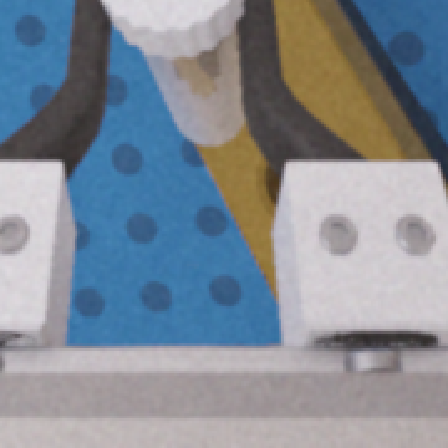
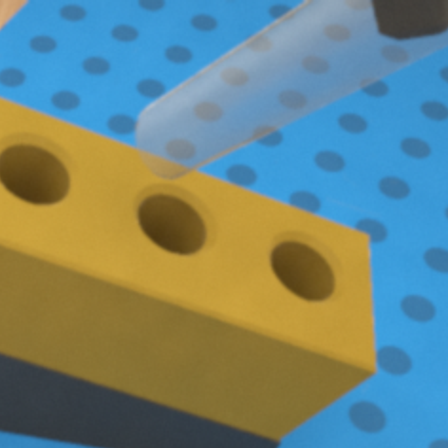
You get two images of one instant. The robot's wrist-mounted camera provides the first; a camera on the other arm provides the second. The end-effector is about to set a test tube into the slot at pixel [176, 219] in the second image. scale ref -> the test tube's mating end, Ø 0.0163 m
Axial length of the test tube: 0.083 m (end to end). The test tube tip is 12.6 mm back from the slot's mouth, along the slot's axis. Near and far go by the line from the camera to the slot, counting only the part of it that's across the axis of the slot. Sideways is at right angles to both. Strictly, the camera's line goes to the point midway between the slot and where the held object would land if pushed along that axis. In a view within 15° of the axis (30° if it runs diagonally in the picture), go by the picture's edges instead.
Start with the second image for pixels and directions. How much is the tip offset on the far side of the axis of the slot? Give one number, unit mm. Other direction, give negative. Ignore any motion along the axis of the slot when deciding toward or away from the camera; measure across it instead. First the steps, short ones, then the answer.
The second image: tip at x=163, y=142, slot at x=176, y=219
The first image: tip at x=210, y=108, slot at x=226, y=47
Let g be the gap along the axis, d the offset away from the second image's camera, and s the offset to the right in the second image
s ≈ -11.7 mm
In the second image it looks 11.3 mm out along the axis: 0.77 g + 0.64 d + 0.03 s = 11.3
In the first image it looks 8.3 mm out along the axis: 0.27 g + 0.95 d - 0.18 s = 8.3
Solving: g = 12.7 mm, d = 2.9 mm
=> 2.9

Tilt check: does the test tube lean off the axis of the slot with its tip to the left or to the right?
left

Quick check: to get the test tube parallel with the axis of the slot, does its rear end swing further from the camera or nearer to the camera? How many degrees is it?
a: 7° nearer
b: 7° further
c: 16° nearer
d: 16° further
d

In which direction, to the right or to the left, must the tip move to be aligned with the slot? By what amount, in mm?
right, 11.7 mm
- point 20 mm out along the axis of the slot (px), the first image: x=203, y=56
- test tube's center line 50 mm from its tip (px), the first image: x=189, y=37
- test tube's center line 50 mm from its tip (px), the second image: x=359, y=29
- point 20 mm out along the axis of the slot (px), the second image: x=222, y=154
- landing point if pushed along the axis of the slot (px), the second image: x=138, y=183
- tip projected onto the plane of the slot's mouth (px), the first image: x=224, y=99
